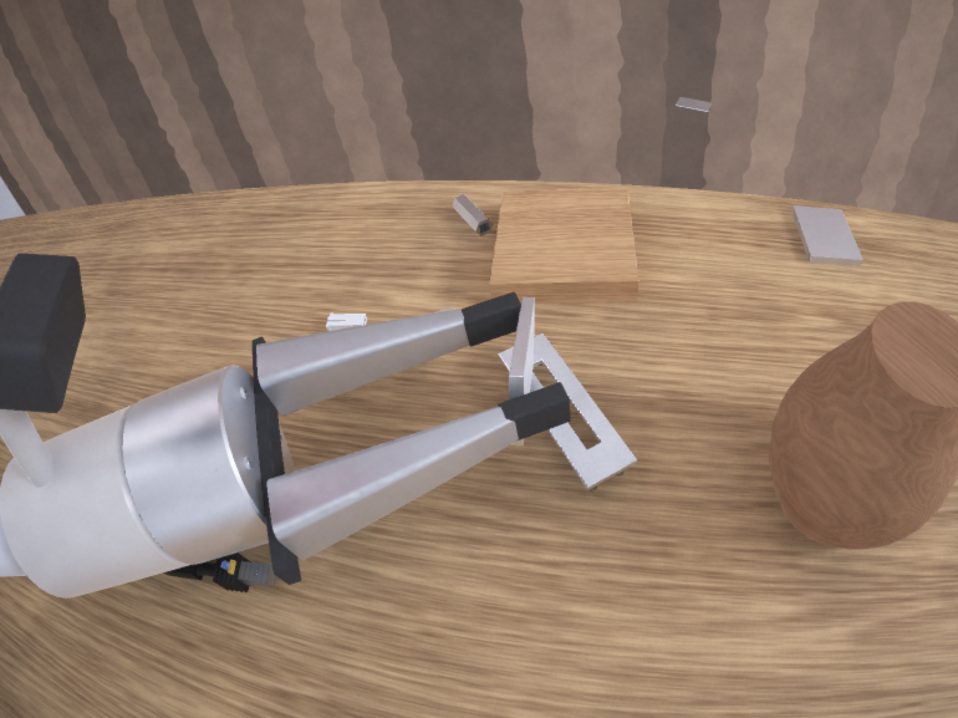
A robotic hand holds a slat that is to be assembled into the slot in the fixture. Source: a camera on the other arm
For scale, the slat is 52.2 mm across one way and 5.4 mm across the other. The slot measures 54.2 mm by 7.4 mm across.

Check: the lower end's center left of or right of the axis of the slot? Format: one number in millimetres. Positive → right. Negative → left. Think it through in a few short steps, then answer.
Lower end at [522, 401], slot at [563, 402]
Gap along the axis ≈ 13.4 mm
Pushed straight in, it lands at [525, 417]
Its miss has a component of 39.5 px left
Scale that way ≈ 2.18 px/mm
Offset = 39.5 / 2.18 = 18.1 mm
=> -18.1
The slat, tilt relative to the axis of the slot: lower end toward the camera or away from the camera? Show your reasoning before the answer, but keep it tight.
If it were straight, the slat would be seen about 35° from end-on
It's seen about 47° from end-on
Its upper end leans 47 - 35 = 12° away from the camera, so its lower end points toward the camera
=> toward
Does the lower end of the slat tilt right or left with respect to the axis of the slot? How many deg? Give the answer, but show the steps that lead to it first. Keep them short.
Lower end at [522, 401]
30 mm back along its center line: [522, 347]
If it were straight, that would be at [515, 358]
The difference has a component of 8.6 px right
At about 2.51 px/mm, that's 8.6 / 2.51 = 3.4 mm
Its upper end leans asin(3.4 / 30) = 7° that way, so its lower end points left
=> left, 7°
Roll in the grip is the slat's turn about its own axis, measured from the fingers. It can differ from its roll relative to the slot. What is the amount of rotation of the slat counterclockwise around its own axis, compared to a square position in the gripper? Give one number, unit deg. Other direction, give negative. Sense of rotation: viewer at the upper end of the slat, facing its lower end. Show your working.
Across its lower end, its midline runs from [516, 400] to [528, 401]
Square in the fingers, that would run from [516, 402] to [528, 399]
So it's rolled about 25° clockwise
=> -25
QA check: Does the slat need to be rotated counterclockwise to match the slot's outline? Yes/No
Yes
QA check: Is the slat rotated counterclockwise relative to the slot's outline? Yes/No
No
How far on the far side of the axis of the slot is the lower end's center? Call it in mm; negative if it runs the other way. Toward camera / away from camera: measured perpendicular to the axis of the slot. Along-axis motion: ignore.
-6.0
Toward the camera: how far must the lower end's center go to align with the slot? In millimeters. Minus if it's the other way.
-6.0
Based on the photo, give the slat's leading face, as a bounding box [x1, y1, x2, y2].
[510, 362, 533, 445]
